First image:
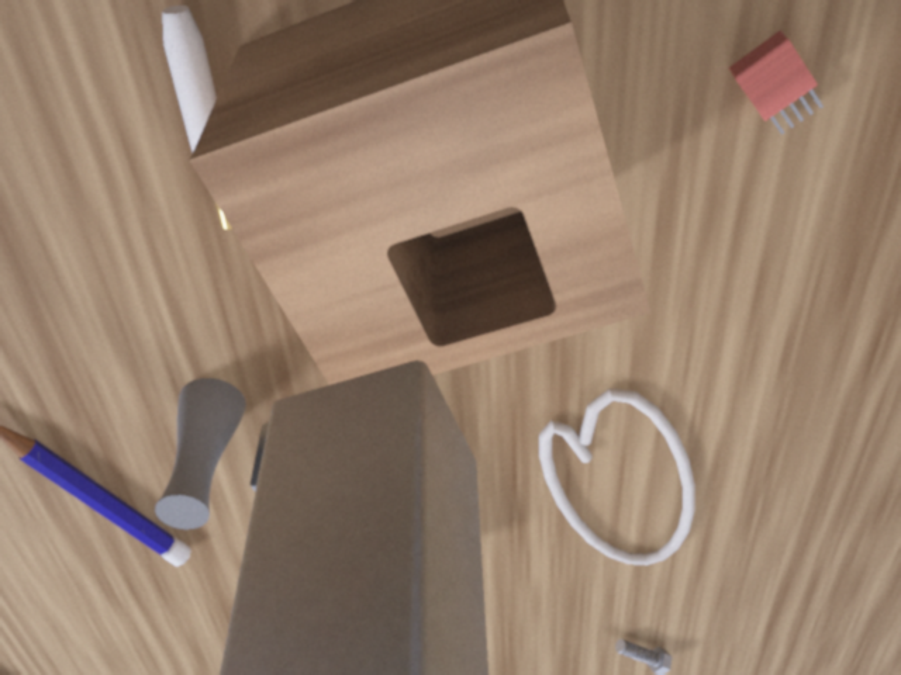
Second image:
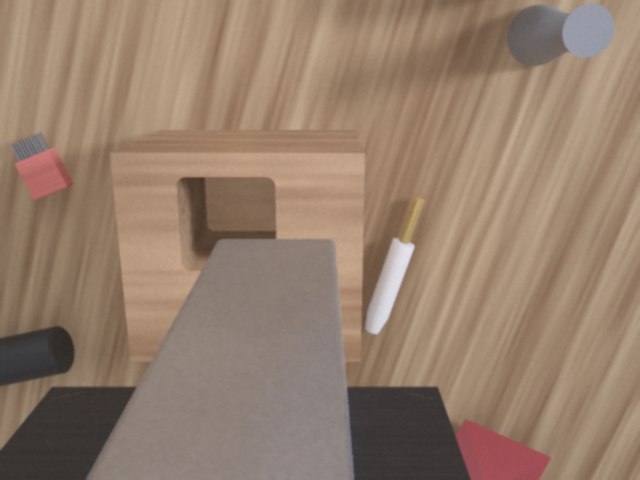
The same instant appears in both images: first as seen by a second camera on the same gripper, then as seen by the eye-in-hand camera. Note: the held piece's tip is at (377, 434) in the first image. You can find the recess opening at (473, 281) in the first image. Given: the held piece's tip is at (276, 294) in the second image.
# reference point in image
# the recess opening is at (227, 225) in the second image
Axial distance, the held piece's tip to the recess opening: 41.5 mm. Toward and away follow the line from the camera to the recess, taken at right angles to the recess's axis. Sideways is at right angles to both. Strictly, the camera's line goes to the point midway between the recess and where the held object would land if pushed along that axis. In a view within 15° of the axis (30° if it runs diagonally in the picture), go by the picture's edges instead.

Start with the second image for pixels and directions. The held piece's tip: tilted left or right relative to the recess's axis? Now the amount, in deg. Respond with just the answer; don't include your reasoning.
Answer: 0 degrees
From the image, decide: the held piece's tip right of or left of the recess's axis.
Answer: right
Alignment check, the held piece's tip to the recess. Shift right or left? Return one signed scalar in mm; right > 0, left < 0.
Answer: -18
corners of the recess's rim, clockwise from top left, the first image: (382, 247), (520, 203), (559, 312), (433, 349)
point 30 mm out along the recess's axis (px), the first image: (481, 381)
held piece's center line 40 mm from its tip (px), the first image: (364, 657)
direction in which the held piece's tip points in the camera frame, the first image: [-0.02, -0.64, 0.77]
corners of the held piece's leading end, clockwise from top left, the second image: (215, 238), (335, 238), (334, 347), (221, 347)
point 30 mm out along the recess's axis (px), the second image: (209, 257)
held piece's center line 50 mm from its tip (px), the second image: (254, 419)
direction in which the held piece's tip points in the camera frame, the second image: [0.00, -0.29, 0.96]
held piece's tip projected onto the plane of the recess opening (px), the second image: (286, 241)
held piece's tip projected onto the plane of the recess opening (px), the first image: (386, 286)
